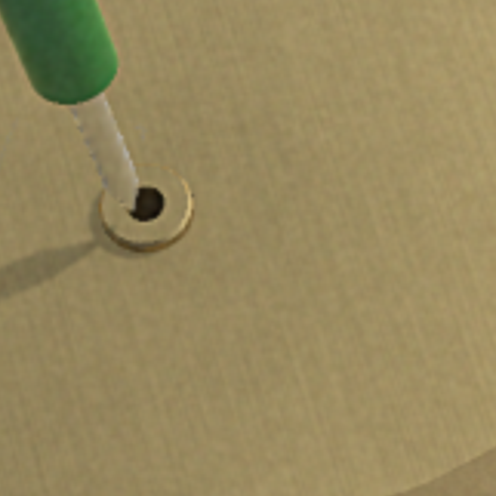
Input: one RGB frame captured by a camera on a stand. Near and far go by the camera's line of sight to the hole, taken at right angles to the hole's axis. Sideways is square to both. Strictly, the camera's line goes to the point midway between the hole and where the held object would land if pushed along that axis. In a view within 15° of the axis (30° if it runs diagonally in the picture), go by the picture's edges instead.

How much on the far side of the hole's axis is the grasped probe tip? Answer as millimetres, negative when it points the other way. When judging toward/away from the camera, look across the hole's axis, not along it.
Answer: -1.2
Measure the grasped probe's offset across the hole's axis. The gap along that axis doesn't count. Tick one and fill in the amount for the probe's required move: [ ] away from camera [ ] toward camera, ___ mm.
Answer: Away from camera, 1.2 mm
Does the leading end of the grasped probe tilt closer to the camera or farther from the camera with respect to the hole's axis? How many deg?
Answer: 6° closer
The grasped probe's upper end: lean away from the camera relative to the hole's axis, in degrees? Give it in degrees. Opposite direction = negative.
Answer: 6
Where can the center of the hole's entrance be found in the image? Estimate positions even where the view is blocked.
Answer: (145, 203)
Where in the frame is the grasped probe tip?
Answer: (132, 208)
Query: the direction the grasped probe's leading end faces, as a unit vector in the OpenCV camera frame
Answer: [0.04, 0.43, 0.90]
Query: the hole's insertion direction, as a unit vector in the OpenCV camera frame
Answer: [-0.01, 0.35, 0.94]
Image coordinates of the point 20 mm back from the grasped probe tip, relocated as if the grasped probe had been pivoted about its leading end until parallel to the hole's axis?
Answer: (98, 121)
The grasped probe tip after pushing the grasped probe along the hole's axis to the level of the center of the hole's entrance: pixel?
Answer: (135, 217)
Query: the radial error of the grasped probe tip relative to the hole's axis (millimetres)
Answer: 1.9
